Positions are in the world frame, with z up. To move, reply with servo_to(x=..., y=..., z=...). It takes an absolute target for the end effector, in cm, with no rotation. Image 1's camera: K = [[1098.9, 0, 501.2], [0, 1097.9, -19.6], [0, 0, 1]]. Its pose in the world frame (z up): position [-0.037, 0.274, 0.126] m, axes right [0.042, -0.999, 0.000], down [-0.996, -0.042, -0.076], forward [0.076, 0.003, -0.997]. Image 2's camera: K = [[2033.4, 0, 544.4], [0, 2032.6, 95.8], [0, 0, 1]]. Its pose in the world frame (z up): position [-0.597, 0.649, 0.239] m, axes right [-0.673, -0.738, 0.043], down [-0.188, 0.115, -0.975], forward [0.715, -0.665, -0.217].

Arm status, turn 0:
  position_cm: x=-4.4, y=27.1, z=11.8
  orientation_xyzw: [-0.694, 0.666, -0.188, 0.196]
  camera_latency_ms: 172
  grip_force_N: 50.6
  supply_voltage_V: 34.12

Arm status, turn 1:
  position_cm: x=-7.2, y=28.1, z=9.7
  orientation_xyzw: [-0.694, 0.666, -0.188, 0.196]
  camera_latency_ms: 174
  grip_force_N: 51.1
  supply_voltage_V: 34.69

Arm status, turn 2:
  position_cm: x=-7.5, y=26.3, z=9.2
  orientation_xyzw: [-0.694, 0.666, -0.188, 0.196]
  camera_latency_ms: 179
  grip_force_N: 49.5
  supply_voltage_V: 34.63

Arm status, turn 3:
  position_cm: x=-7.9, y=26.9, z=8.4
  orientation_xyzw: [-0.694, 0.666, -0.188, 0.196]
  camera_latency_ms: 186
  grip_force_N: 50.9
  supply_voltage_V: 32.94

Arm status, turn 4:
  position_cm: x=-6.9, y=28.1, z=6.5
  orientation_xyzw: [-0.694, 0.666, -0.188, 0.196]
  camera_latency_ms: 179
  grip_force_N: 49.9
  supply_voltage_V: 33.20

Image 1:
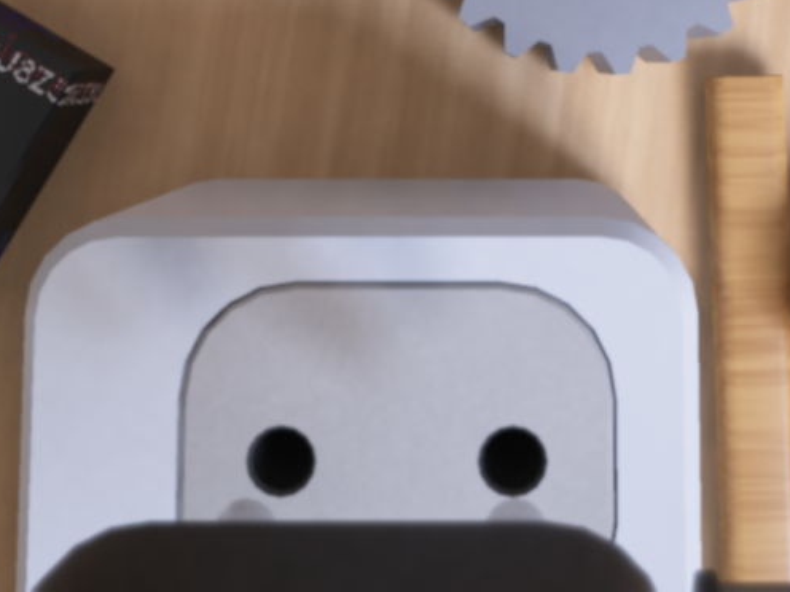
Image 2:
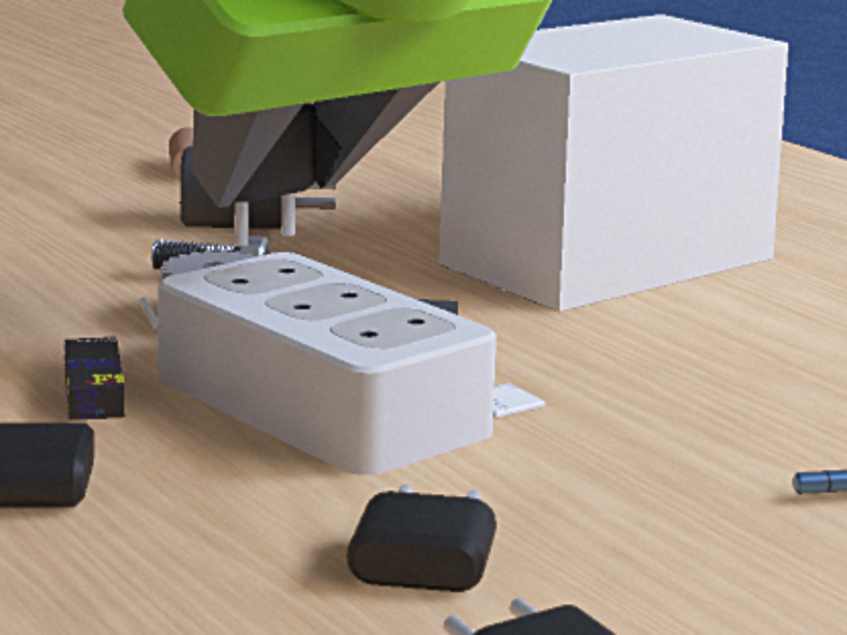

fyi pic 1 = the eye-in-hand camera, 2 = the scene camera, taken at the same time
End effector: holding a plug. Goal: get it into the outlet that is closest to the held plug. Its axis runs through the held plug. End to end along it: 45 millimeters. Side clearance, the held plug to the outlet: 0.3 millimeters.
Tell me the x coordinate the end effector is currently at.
-6.9

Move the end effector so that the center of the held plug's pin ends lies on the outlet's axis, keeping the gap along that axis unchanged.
servo_to(x=-6.9, y=28.1, z=6.5)

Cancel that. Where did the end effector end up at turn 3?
x=-7.9, y=26.9, z=8.4
